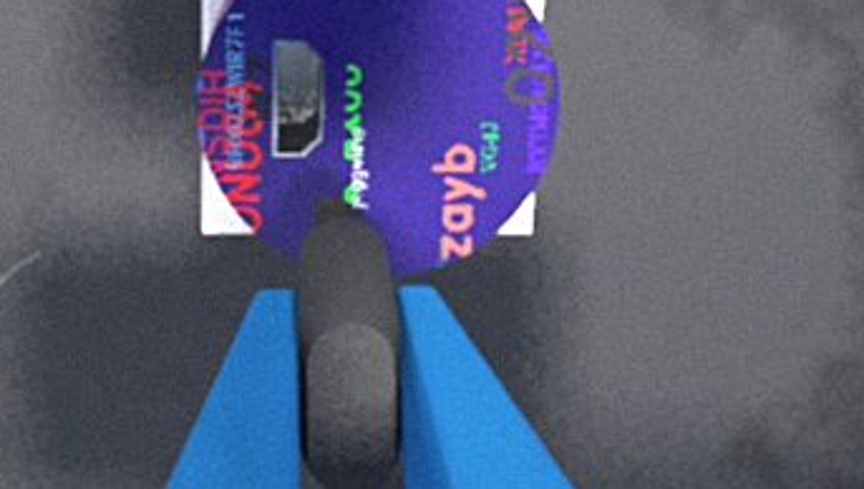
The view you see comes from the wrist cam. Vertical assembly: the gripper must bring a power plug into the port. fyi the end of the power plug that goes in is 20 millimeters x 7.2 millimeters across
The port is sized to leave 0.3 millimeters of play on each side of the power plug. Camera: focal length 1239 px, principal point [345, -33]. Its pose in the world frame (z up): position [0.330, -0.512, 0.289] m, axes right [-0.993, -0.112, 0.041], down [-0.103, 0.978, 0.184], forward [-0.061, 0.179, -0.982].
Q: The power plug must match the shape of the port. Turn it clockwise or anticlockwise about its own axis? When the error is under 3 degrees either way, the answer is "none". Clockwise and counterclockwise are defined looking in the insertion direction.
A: none
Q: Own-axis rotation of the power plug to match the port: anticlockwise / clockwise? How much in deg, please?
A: clockwise, 2 degrees
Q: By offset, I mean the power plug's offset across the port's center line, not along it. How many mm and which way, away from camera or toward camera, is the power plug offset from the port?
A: 13.0 mm away from the camera.
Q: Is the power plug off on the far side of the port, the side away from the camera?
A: Yes
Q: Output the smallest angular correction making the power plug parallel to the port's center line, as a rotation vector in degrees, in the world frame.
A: [-3, -1, 0]
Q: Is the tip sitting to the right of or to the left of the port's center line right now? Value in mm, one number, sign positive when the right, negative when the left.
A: 5.3
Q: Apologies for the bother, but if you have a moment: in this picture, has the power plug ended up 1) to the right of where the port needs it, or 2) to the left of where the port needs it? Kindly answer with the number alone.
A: 1
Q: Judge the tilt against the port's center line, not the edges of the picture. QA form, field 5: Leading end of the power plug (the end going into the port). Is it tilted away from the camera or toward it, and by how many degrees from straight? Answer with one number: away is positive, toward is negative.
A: 4°
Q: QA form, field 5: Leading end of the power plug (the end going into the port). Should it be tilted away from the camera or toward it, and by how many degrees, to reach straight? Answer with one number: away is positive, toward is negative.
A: -4°
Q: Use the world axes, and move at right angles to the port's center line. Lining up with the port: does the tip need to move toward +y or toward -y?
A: -y
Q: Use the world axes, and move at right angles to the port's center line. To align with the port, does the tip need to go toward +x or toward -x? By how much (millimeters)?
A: +x, 7.3 mm
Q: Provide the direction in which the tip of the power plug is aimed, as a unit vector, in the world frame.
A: [-0.01, 0.06, -1.00]
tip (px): [339, 260]
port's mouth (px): [298, 99]
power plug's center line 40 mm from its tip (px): [349, 380]
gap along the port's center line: 41.9 mm
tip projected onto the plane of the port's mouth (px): [331, 165]
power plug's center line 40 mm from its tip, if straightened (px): [351, 400]
